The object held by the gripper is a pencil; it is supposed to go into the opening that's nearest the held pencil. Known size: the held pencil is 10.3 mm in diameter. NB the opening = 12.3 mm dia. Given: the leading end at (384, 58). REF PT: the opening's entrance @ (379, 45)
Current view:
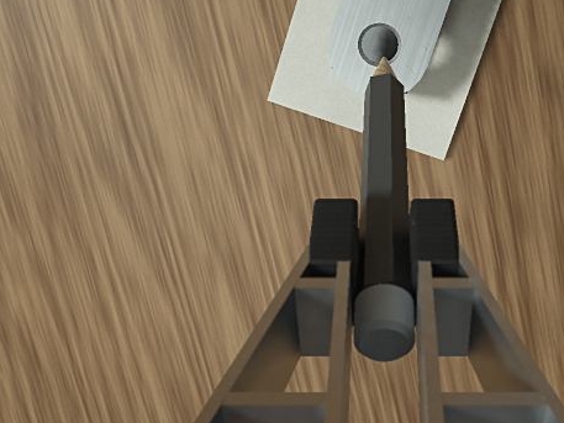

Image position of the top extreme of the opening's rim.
(379, 26)

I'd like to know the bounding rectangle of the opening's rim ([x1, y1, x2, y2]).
[361, 26, 398, 63]

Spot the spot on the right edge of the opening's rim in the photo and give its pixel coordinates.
(398, 45)

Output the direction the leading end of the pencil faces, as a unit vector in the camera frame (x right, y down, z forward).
[0.00, -0.56, 0.83]

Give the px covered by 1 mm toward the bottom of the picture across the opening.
3.0

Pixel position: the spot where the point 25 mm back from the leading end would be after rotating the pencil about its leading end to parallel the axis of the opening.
(376, 68)

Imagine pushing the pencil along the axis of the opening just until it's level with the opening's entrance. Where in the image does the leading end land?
(393, 45)

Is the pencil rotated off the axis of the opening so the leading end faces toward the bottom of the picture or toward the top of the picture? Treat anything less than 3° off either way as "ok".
up

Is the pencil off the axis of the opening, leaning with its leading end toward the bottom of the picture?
no

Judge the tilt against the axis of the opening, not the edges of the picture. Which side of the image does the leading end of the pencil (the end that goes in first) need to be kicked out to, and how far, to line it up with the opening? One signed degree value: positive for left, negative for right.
-3.9°

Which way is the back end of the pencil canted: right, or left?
It's canted right.
